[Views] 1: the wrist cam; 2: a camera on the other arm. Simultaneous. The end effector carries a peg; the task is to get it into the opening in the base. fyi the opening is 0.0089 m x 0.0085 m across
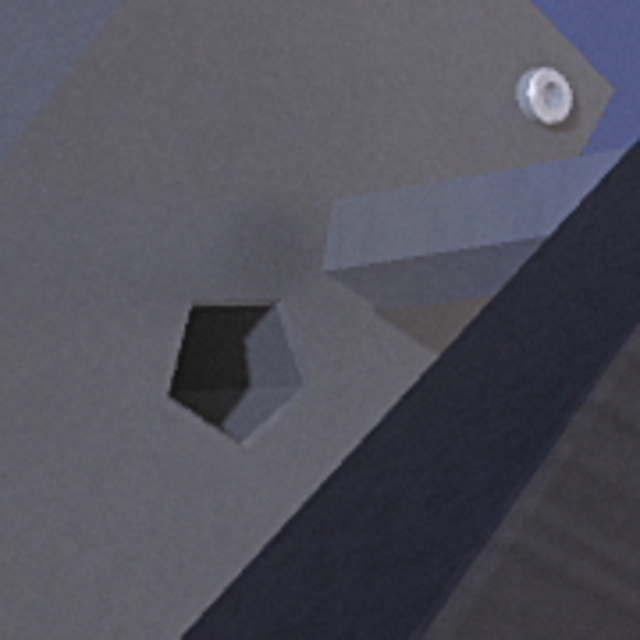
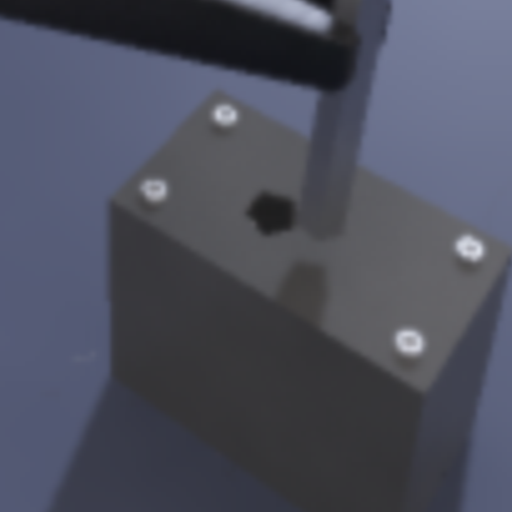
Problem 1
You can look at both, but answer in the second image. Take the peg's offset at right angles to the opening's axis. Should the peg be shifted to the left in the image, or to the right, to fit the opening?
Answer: It should be shifted to the left.
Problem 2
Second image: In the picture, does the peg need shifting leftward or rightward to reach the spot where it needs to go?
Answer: It needs shifting leftward.
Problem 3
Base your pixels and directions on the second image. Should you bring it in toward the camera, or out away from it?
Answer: Out away from it
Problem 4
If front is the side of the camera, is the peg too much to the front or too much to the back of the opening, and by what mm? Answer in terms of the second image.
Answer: Too much to the front, 4.6 mm.
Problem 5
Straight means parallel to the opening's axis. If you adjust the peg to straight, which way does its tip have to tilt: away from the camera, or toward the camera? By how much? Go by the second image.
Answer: Away from the camera, 6 degrees
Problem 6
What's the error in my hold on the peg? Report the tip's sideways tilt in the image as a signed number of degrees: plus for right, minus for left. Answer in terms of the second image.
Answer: -3°
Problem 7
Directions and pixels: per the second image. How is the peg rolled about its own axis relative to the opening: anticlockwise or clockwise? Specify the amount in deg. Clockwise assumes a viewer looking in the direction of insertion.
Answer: 3° anticlockwise
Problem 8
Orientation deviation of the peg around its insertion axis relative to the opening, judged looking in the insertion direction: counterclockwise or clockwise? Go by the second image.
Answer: counterclockwise
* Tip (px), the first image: (376, 249)
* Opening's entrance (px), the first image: (242, 366)
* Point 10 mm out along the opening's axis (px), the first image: (377, 360)
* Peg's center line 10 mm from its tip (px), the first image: (493, 229)
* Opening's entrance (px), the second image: (272, 212)
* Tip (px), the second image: (320, 224)
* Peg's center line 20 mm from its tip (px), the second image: (338, 126)
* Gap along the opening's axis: 4.3 mm
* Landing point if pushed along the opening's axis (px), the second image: (318, 242)
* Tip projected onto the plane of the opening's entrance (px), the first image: (321, 252)
